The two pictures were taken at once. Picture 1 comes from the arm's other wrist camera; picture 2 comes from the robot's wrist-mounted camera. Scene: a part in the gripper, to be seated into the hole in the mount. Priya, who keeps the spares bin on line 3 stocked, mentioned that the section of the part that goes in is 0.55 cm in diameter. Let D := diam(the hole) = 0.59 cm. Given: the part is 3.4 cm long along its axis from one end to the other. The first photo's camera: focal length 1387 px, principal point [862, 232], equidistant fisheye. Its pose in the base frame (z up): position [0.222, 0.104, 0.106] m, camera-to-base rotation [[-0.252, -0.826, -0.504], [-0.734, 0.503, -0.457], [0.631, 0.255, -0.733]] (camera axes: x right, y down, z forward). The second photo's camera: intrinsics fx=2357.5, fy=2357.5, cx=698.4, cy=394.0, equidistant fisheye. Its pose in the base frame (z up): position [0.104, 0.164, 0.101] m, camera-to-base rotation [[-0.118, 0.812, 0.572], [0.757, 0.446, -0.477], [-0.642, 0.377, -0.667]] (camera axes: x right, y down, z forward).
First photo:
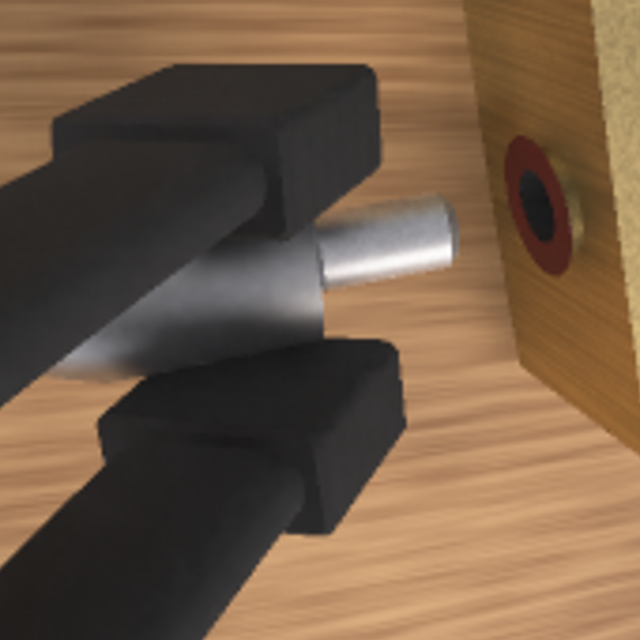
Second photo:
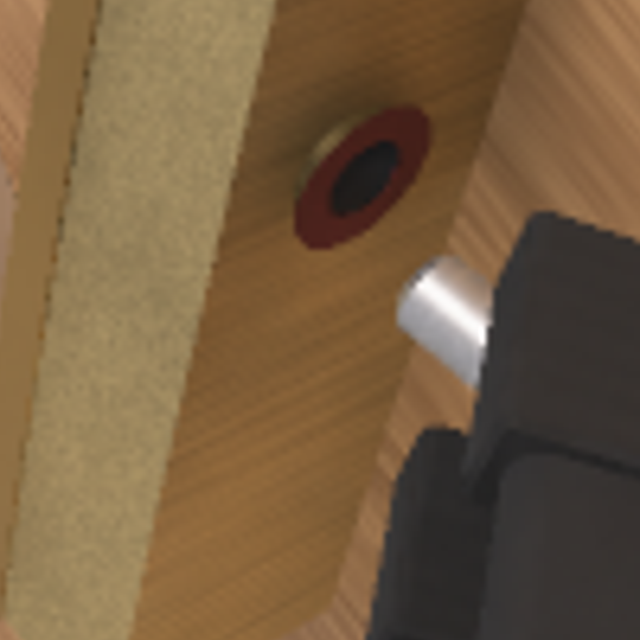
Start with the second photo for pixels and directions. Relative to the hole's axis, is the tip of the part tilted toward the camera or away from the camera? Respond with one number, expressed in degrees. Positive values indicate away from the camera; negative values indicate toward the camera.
-8
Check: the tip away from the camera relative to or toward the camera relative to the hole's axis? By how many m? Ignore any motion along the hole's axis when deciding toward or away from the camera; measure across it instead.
toward, 0.0006 m
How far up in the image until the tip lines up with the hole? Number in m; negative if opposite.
0.0024
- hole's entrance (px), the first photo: [537, 206]
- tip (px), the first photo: [452, 227]
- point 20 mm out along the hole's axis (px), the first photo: [292, 282]
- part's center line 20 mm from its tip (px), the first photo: [182, 277]
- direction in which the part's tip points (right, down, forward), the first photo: [0.85, -0.17, 0.49]
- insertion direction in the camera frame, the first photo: [0.77, -0.28, 0.57]
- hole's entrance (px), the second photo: [363, 178]
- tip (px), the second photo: [418, 282]
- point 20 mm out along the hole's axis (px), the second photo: [586, 385]
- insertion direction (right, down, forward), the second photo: [-0.70, -0.64, 0.32]
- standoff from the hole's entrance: 0.0079 m
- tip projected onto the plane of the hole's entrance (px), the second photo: [334, 203]
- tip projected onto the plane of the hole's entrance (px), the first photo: [547, 198]
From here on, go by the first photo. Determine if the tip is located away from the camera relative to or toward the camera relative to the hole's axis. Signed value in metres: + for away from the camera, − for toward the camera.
-0.0024
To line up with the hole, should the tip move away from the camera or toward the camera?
away
